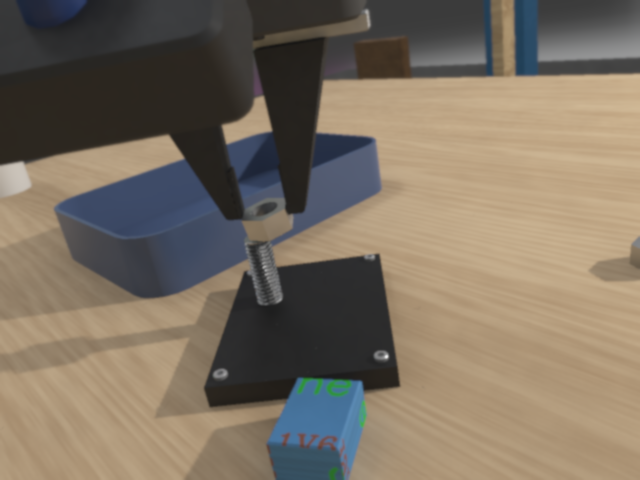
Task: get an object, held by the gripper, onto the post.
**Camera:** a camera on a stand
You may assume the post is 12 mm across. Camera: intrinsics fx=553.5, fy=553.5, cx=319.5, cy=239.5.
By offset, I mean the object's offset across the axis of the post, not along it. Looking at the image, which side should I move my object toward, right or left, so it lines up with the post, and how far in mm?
Left, 7.4 mm
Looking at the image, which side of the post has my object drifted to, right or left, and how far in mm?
Right, 7.4 mm
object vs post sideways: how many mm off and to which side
7.4 mm, right
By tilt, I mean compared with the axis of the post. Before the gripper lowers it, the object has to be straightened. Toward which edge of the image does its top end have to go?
Right
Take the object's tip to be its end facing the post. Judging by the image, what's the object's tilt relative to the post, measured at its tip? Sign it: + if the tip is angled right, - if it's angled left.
9°
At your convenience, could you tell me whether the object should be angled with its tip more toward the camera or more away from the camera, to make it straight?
Toward
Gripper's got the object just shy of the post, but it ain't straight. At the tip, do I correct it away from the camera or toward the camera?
Toward
